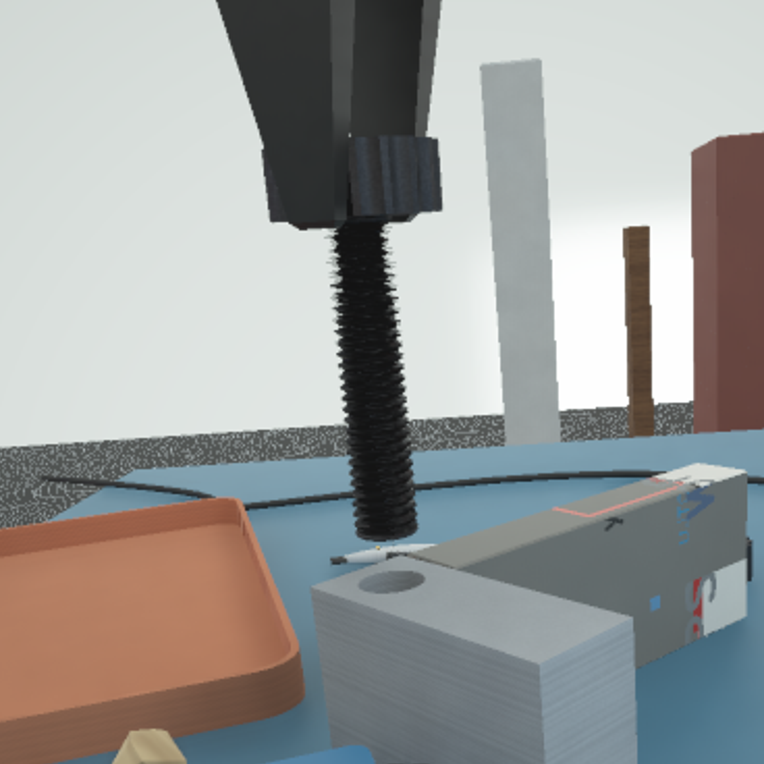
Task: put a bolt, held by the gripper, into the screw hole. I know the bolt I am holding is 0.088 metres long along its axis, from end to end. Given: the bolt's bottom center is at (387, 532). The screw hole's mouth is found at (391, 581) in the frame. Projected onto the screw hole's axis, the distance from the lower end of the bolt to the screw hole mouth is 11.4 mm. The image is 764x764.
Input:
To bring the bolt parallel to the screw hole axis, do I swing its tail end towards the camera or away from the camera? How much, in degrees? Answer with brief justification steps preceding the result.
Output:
If it were straight, the bolt would be seen about 74° from end-on
It's seen about 73° from end-on
Its tail end leans 74 - 73 = 1° towards the camera, so its bottom points away from the camera
Final answer: away, 1 deg

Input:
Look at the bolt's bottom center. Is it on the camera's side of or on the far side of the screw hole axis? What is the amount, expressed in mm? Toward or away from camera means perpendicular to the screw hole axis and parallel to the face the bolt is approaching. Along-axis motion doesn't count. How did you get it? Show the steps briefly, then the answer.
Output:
Bottom at (387, 532), screw hole at (391, 581)
Gap along the axis ≈ 11.4 mm
Pushed straight in, it lands at (391, 575)
Its miss has a component of 5.7 px away from the camera
Scale that way ≈ 1.3 px/mm
Offset = 5.7 / 1.3 = 4.4 mm
Final answer: far side, 4.4 mm
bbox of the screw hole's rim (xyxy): [358, 570, 425, 593]
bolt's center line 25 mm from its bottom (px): (377, 432)
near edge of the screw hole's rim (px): (392, 592)
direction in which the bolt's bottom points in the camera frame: [0.06, 0.95, 0.32]
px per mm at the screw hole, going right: 4.1
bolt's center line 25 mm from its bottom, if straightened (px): (376, 432)
